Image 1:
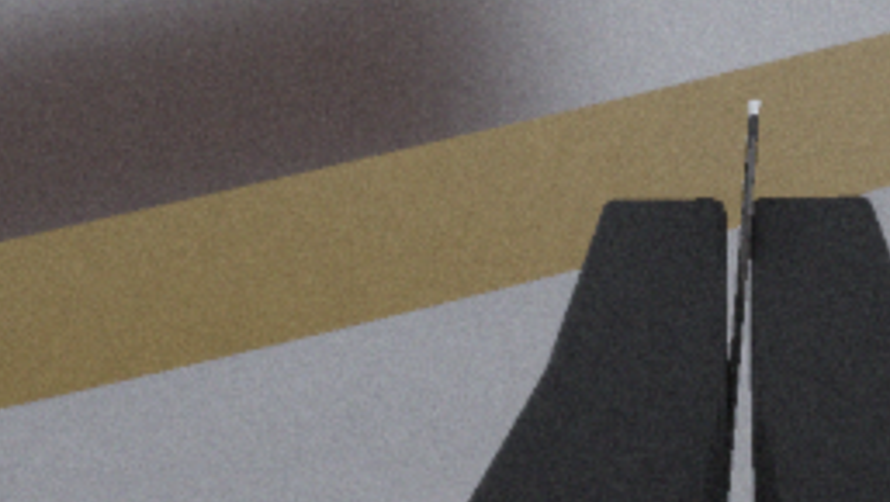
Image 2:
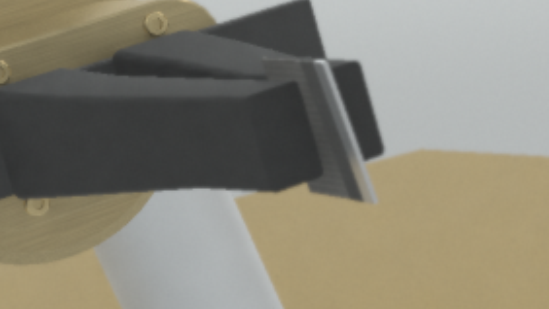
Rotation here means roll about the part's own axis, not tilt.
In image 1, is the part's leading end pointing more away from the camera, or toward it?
away
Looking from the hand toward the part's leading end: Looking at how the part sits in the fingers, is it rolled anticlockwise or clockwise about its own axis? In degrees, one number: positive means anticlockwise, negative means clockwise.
-5
